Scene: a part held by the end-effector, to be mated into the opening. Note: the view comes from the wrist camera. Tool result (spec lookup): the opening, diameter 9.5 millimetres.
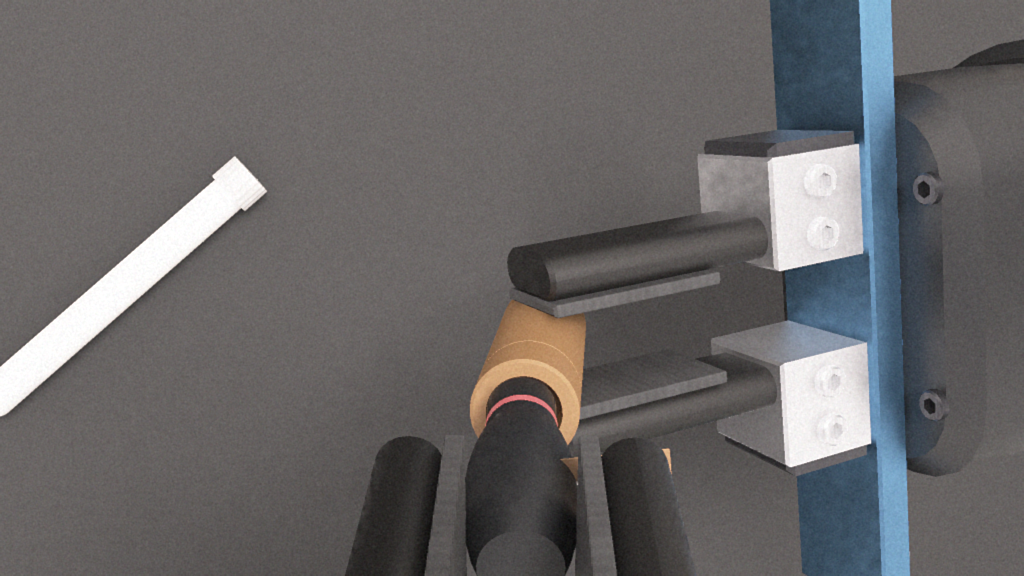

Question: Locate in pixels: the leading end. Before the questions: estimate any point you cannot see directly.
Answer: (521, 407)
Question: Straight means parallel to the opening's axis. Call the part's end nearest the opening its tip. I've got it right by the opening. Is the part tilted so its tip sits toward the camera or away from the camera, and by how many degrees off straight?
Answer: Tip toward the camera, 8°
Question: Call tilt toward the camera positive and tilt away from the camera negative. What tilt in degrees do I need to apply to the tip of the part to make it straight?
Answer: -8°
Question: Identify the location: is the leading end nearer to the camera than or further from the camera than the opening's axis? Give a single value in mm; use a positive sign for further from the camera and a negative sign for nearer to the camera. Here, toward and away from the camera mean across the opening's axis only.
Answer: -1.5
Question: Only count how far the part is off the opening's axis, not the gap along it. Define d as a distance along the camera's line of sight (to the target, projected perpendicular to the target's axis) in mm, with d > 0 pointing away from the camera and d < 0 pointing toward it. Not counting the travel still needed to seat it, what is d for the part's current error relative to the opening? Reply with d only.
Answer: -1.5
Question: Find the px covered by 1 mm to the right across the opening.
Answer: 8.2
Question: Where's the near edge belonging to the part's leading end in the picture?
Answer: (528, 378)
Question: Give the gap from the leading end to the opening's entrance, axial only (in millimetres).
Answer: 2.2
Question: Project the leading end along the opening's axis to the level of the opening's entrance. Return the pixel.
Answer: (523, 401)
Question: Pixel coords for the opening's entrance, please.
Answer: (524, 413)
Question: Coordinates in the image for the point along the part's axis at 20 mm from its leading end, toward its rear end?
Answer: (521, 499)
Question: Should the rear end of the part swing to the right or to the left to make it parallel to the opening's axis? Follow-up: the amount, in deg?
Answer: 6° left
